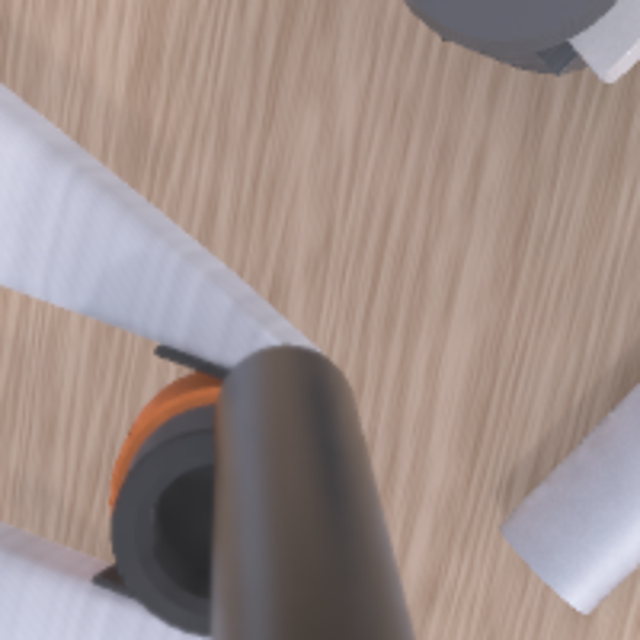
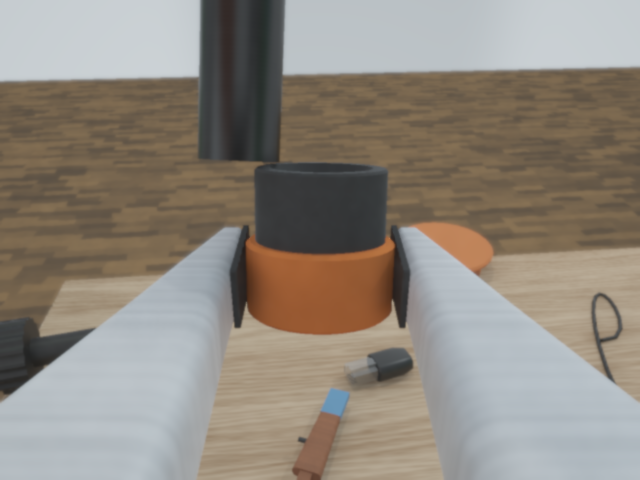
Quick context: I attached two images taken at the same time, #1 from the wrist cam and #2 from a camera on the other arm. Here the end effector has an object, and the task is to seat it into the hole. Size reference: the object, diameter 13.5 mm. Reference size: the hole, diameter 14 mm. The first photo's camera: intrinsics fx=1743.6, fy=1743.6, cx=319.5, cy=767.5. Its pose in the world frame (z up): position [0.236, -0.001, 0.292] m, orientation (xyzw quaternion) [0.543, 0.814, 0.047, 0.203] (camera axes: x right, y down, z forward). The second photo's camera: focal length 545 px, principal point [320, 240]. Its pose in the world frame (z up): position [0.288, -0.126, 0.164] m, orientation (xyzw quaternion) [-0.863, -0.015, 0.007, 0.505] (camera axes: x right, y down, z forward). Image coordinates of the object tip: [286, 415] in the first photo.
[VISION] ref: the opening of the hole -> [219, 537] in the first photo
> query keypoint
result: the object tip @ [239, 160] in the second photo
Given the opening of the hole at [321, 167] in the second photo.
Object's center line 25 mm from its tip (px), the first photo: [295, 497]
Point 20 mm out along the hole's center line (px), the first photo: [205, 601]
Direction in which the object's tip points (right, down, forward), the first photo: [-0.05, -0.45, 0.89]
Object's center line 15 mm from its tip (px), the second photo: [241, 66]
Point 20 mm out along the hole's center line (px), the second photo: [323, 36]
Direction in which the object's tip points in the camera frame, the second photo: [-0.05, 0.99, 0.15]
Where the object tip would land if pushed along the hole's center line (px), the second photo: [239, 164]
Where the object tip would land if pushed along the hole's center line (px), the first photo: [286, 413]
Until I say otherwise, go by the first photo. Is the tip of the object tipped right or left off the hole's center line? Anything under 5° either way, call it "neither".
neither
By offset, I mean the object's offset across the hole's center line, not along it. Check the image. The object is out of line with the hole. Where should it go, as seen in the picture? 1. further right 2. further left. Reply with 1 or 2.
2
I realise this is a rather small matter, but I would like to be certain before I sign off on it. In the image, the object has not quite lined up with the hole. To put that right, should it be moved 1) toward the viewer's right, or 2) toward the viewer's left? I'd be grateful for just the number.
2
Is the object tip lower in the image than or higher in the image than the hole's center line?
Higher
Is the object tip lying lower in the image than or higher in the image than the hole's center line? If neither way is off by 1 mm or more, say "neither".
Higher
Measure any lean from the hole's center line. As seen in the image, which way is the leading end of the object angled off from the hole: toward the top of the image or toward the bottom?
top
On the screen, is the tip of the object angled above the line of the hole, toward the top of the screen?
Yes
